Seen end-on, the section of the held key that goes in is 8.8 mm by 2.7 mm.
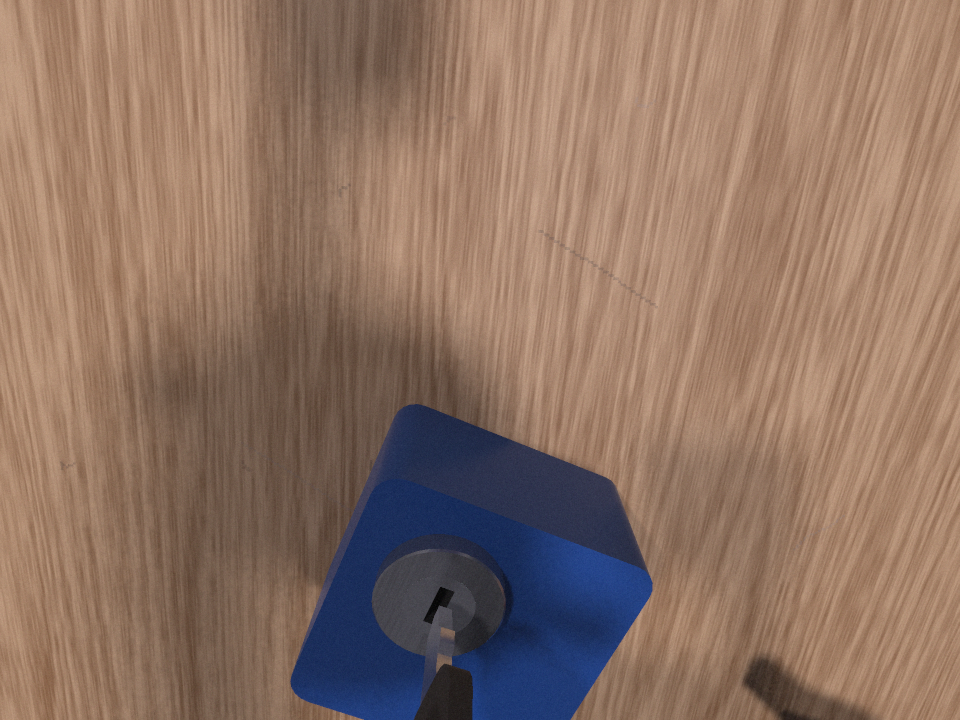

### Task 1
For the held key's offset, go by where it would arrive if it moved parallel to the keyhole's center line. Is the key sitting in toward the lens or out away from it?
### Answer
in
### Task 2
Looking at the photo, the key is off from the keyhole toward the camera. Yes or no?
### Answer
Yes
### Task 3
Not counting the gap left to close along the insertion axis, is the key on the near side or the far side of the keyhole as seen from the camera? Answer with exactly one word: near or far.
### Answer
near
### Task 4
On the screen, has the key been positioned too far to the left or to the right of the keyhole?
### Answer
It has been positioned too far to the right.
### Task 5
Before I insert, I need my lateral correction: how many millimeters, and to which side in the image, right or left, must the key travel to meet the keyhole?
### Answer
1.0 mm, left
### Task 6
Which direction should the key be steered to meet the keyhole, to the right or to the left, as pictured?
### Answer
It should be steered to the left.
